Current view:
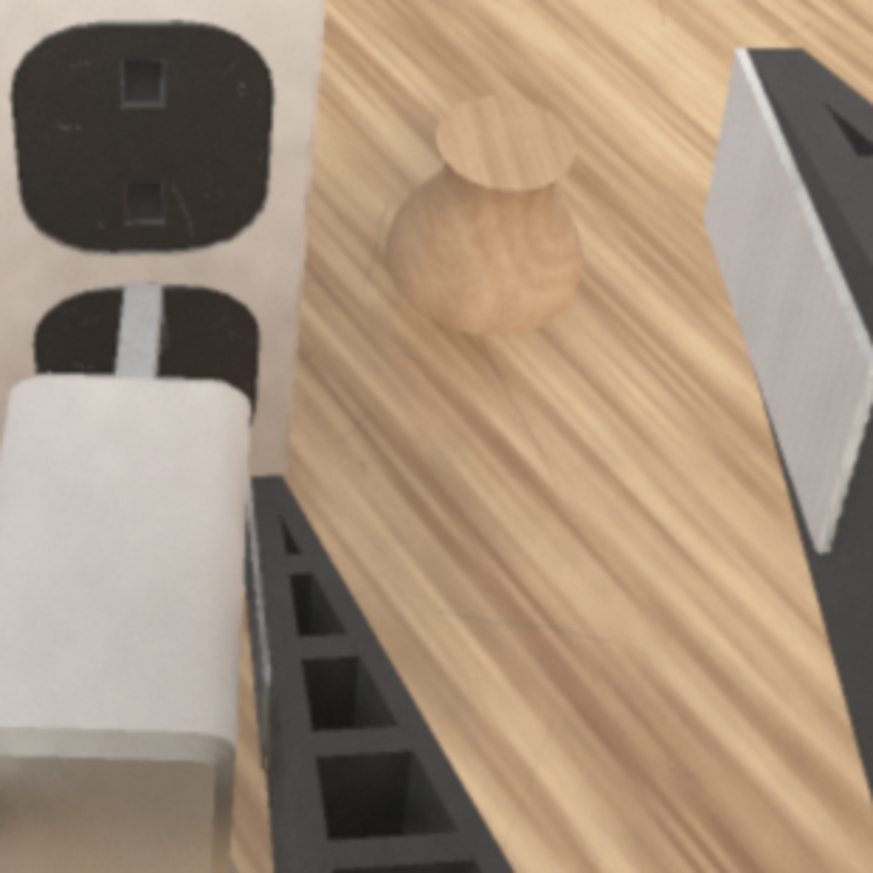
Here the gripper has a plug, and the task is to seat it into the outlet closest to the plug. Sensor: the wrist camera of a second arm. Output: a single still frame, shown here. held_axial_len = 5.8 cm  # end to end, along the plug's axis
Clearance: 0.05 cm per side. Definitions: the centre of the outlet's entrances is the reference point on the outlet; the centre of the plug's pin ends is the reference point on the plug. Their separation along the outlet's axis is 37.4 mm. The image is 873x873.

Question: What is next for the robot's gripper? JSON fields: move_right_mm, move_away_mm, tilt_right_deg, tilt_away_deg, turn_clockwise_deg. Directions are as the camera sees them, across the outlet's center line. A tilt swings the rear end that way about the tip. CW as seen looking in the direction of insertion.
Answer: {"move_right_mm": 0.7, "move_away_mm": 0.6, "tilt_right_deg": 6, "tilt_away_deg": -3, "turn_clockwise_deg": 0}
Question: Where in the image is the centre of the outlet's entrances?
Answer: (144, 145)
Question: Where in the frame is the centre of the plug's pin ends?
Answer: (145, 356)
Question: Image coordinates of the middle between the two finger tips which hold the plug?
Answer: (117, 525)
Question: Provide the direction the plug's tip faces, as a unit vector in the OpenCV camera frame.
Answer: [0.00, -0.75, 0.67]
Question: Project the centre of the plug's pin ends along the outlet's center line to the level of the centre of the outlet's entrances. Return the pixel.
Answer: (138, 143)
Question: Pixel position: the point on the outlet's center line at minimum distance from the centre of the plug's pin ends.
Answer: (151, 359)
